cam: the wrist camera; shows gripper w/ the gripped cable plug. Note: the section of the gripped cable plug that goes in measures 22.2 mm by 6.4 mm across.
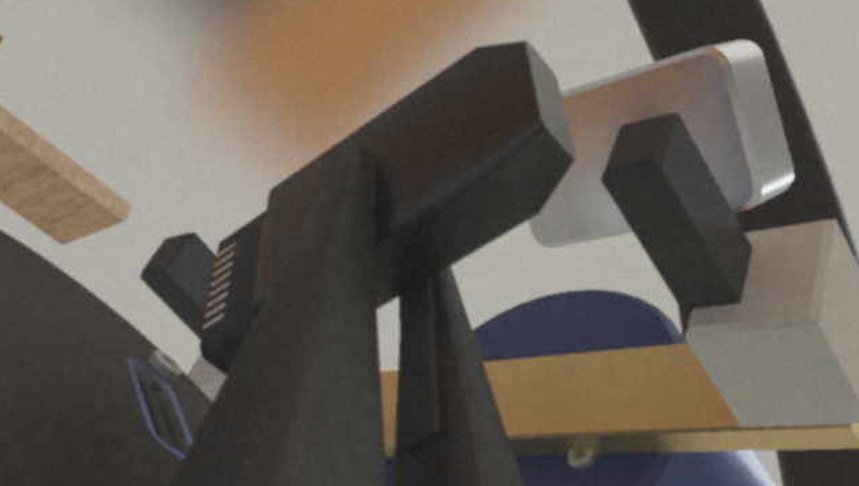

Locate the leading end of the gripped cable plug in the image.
(225, 305)
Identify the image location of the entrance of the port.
(161, 408)
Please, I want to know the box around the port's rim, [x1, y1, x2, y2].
[130, 359, 196, 463]
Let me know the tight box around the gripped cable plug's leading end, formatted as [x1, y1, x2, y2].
[196, 236, 251, 382]
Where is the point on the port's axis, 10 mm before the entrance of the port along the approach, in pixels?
(209, 354)
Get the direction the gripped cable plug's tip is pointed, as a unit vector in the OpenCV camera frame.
[-0.78, 0.49, 0.40]
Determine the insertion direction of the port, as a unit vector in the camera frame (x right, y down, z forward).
[-0.67, 0.74, 0.00]
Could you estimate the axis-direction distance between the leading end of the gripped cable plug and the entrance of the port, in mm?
17.6 mm
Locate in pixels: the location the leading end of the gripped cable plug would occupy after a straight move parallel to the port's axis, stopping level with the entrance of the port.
(135, 405)
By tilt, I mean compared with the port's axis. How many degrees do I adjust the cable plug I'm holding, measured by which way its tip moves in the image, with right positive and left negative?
13°
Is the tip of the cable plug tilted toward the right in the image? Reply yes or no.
no
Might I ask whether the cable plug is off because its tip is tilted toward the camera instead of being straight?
No
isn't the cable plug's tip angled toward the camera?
no
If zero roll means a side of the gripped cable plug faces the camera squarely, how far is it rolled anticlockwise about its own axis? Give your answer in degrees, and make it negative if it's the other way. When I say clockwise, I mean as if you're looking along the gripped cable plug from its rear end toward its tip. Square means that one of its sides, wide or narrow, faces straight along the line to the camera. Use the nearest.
32
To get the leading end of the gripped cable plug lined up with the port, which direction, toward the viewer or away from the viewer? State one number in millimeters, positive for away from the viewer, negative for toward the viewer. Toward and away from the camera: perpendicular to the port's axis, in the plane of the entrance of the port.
6.6
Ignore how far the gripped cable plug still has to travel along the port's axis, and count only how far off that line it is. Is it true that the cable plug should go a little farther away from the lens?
Yes
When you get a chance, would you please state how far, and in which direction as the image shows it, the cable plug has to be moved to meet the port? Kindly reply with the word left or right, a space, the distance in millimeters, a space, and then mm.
right 2.8 mm
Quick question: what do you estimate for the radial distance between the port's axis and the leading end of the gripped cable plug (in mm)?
7.2 mm
